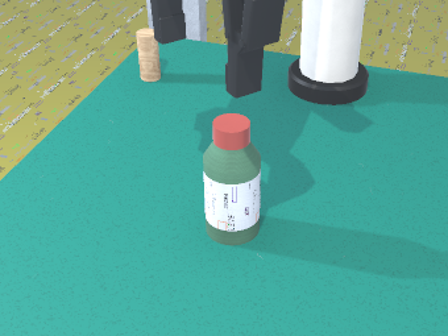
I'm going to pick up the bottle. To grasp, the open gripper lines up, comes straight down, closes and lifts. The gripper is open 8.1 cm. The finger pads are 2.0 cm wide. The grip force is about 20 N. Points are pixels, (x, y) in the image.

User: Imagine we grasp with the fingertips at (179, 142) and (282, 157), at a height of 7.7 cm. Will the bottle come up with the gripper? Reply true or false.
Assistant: true
